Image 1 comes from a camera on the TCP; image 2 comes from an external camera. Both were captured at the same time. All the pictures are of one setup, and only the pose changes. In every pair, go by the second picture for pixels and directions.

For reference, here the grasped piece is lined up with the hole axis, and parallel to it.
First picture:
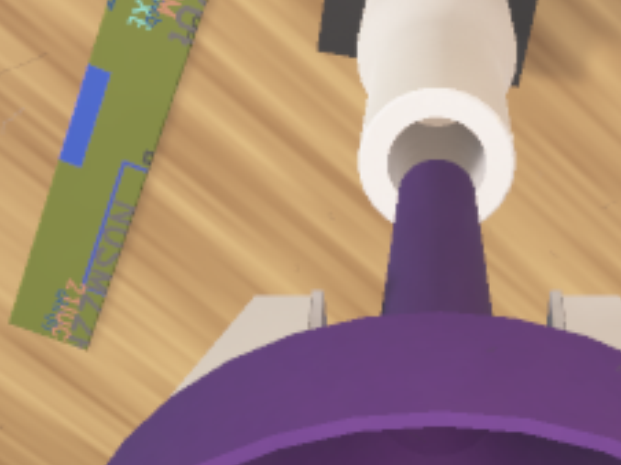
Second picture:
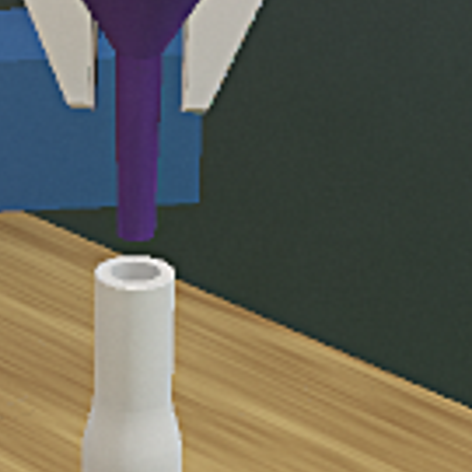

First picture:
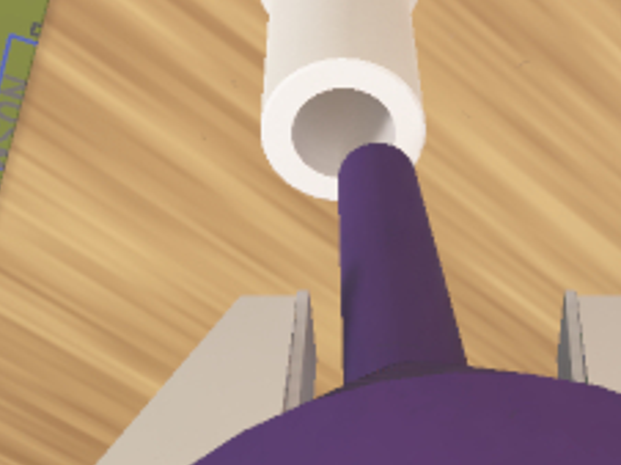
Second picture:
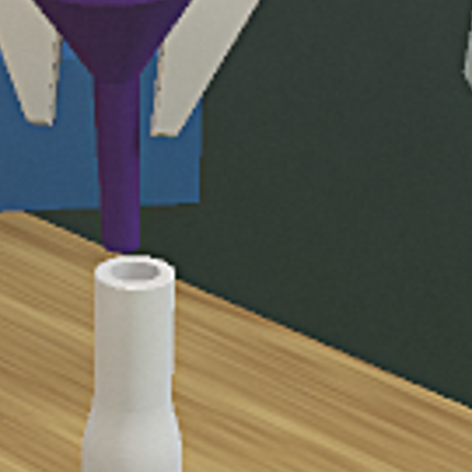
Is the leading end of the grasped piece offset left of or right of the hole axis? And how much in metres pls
left, 0.0035 m
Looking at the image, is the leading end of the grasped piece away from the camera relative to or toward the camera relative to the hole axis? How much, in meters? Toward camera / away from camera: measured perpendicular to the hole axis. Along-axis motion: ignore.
away, 0.0025 m
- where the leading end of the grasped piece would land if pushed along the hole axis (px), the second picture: x=120, y=267

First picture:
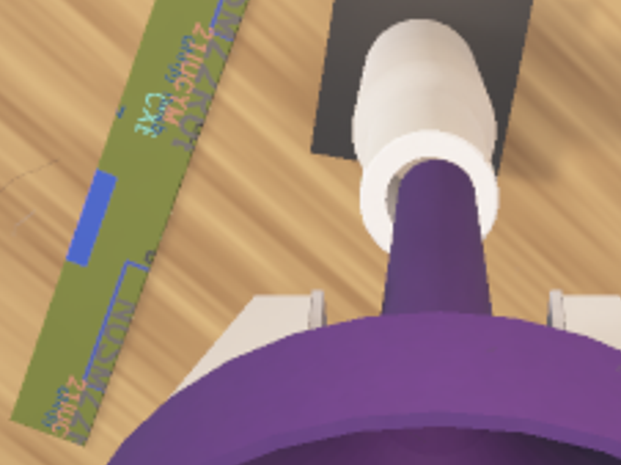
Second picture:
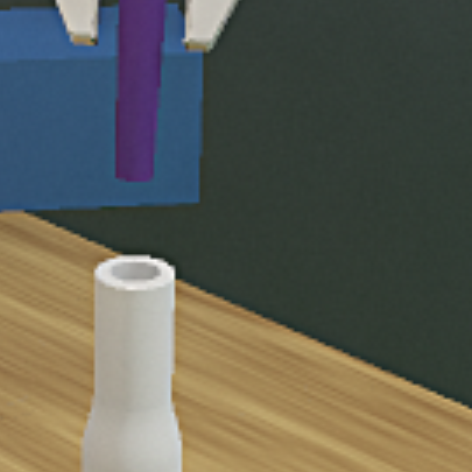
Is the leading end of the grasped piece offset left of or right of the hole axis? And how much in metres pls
left, 0.0007 m
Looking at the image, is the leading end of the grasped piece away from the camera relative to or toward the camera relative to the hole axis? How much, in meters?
toward, 0.0074 m
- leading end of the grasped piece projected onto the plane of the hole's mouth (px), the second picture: x=131, y=284
